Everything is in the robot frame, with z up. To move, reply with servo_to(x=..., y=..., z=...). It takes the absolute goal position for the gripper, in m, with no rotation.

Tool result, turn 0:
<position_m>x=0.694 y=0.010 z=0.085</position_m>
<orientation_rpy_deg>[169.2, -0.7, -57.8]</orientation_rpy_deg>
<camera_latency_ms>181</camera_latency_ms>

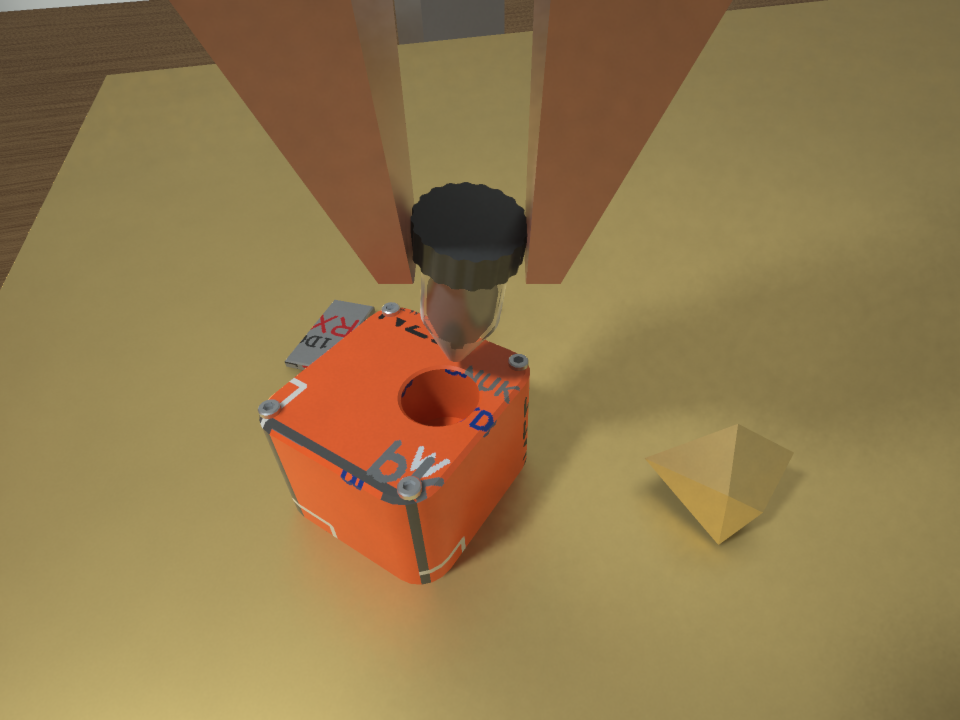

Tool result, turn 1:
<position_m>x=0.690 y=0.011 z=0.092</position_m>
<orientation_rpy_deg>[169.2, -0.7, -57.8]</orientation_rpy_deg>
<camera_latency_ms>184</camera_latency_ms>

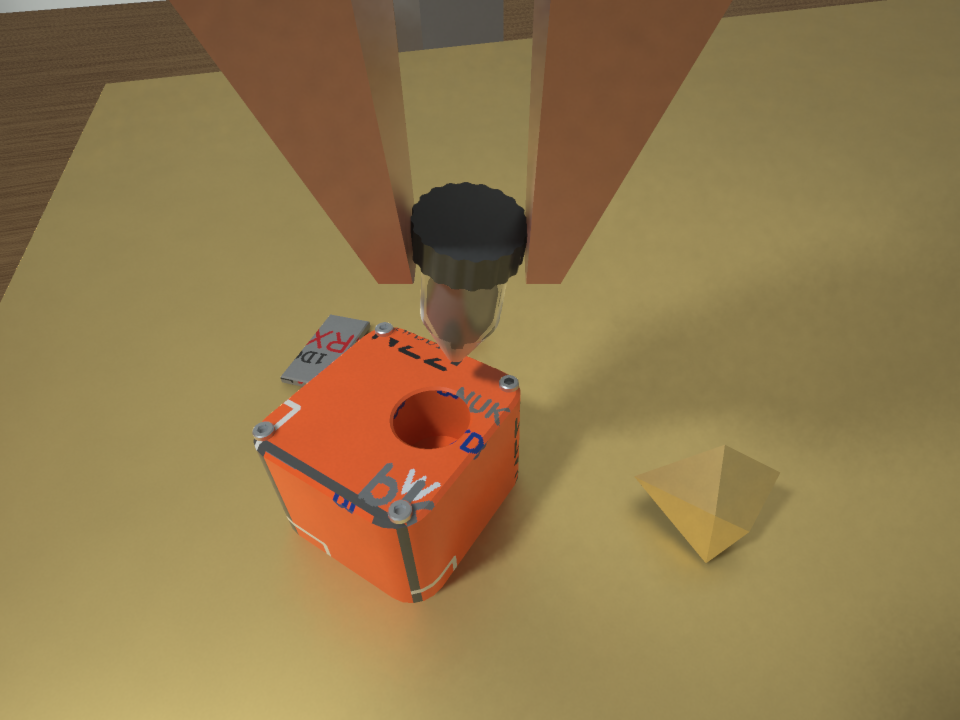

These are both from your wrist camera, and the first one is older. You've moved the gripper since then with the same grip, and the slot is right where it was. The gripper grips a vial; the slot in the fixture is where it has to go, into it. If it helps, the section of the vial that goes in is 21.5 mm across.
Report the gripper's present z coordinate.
0.092
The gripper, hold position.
servo_to(x=0.690, y=0.011, z=0.092)
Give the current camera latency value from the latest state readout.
184 ms
